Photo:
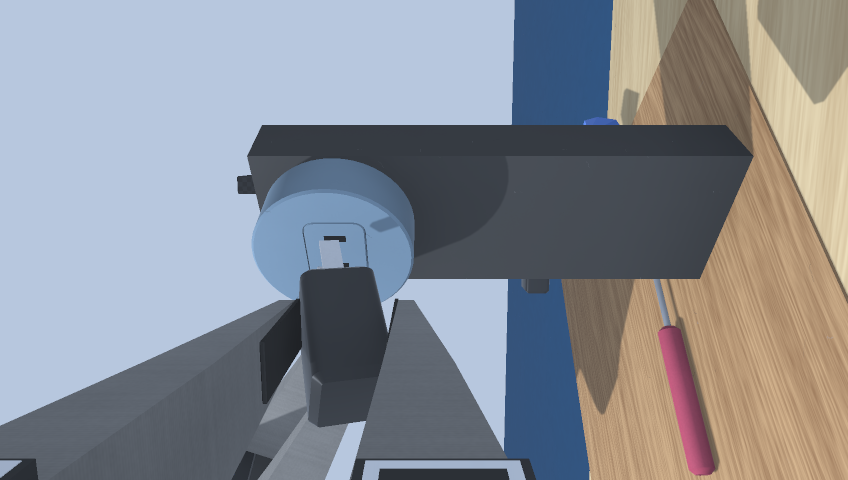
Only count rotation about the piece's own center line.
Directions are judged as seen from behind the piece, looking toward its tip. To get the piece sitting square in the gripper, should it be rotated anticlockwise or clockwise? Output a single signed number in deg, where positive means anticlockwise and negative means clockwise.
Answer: 11
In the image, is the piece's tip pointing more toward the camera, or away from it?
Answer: away
